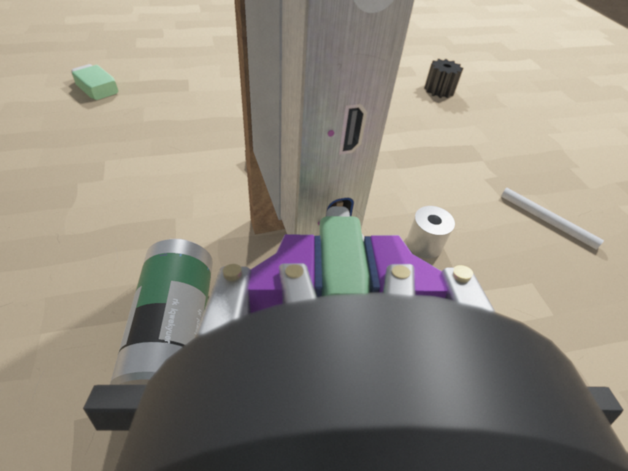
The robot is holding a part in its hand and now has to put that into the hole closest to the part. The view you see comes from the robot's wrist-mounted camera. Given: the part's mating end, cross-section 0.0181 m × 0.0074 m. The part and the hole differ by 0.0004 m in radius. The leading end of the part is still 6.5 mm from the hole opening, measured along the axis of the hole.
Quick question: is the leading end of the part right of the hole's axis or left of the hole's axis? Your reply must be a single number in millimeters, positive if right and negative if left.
-2.0
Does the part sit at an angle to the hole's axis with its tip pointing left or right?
right
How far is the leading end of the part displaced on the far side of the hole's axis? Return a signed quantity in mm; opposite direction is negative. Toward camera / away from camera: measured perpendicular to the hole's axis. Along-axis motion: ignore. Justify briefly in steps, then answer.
Tip at (336, 228), hole at (338, 219)
Gap along the axis ≈ 6.5 mm
Pushed straight in, it lands at (330, 215)
Its miss has a component of 7.0 px closer to the camera
Scale that way ≈ 1.78 px/mm
Offset = 7.0 / 1.78 = 3.9 mm
Answer: -3.9
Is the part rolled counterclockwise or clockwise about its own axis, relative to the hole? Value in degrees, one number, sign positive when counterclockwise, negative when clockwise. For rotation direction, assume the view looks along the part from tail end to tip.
1
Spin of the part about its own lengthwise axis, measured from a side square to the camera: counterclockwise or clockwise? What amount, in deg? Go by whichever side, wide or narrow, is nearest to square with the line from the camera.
clockwise, 7°
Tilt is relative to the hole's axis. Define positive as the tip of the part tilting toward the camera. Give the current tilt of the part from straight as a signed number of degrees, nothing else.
-18
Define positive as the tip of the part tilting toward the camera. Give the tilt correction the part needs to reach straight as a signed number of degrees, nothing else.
18
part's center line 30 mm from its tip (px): (342, 291)
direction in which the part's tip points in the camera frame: [-0.01, -0.60, 0.80]
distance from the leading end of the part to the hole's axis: 4.4 mm
